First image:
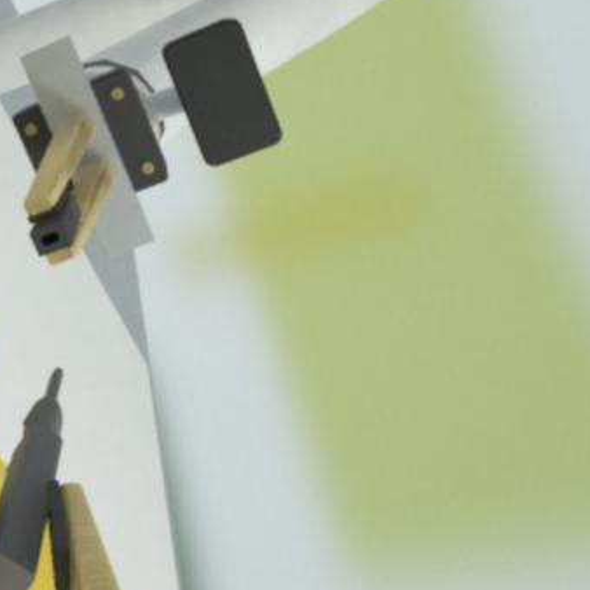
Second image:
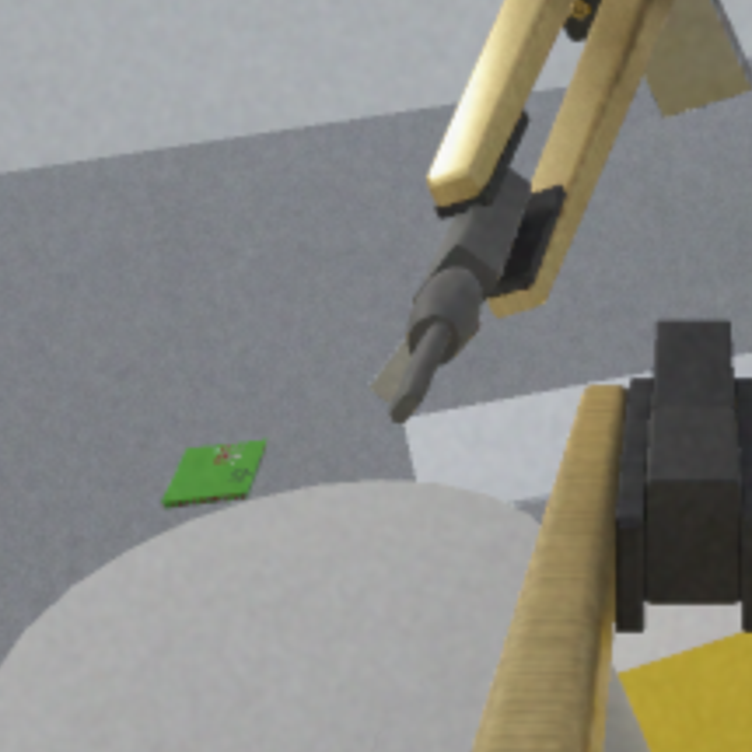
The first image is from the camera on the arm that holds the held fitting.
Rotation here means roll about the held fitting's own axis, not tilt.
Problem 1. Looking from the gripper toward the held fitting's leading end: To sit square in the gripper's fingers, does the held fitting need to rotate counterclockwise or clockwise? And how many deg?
Counterclockwise, 29.6°
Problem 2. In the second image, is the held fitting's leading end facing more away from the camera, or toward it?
Toward
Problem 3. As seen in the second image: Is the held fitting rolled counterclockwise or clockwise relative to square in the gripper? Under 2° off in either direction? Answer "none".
Counterclockwise
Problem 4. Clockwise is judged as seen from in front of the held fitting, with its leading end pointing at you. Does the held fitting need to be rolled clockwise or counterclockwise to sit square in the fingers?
Clockwise
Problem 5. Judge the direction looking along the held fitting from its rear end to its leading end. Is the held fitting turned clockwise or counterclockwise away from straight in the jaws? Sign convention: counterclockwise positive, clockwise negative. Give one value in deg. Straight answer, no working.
-29.6
